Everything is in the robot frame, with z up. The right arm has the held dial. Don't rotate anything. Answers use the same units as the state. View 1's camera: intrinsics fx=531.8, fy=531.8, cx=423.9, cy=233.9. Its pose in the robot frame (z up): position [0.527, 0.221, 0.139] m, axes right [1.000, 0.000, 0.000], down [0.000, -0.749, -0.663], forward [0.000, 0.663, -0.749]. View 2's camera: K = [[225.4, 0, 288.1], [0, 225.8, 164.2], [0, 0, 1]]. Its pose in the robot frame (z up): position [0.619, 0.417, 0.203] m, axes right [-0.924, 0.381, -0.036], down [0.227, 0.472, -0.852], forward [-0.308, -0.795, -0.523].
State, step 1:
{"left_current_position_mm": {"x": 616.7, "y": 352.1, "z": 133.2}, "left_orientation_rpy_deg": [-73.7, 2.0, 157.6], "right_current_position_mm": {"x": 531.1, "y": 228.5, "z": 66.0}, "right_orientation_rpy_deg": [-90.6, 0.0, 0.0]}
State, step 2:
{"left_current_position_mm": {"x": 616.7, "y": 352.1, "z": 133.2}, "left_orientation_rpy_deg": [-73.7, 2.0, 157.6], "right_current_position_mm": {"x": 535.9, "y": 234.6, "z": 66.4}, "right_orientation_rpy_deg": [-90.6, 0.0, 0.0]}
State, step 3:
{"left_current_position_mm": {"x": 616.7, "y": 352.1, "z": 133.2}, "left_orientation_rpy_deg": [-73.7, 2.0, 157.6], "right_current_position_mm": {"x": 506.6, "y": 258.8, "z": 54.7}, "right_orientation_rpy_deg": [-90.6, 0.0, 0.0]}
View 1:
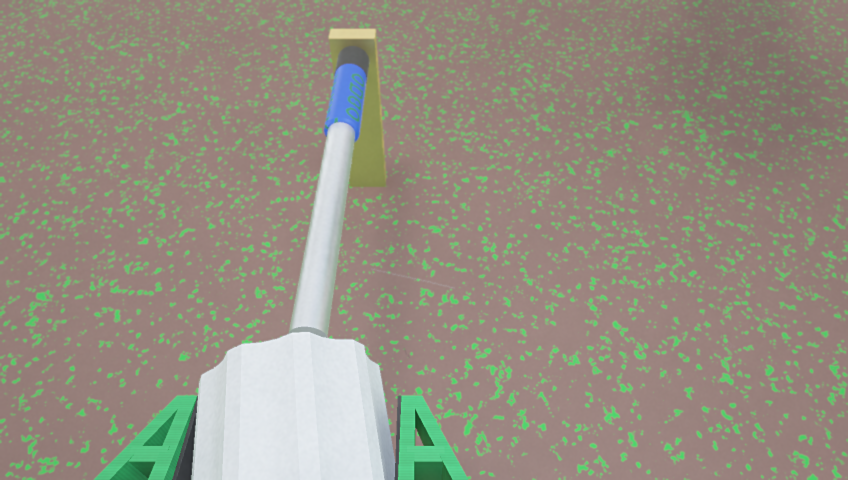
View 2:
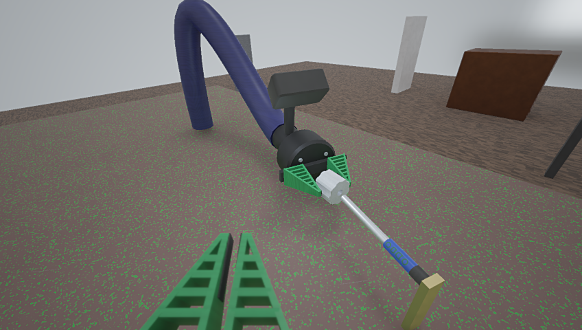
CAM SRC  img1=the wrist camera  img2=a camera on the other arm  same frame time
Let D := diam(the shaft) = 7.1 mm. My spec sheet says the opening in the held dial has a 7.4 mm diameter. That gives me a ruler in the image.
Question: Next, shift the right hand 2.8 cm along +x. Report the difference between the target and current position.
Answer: {"x": 28.0, "y": 0.0, "z": 0.0}
